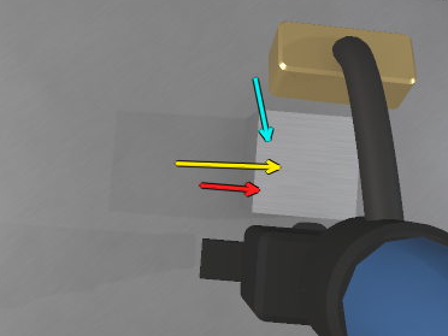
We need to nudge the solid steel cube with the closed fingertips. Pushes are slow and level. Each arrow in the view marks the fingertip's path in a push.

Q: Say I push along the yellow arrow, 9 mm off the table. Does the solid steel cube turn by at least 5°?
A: No
